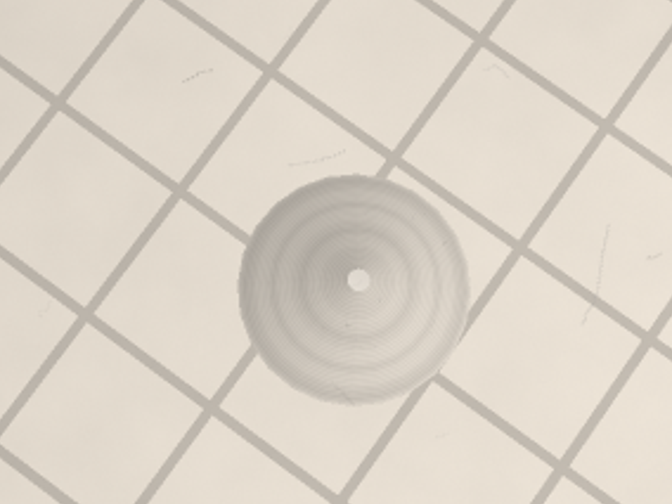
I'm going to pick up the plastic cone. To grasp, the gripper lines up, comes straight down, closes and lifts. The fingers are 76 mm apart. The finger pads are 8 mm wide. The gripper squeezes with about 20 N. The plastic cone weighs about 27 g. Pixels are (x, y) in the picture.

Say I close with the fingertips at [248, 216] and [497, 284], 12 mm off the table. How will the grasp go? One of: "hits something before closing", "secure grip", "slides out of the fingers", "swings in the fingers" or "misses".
slides out of the fingers
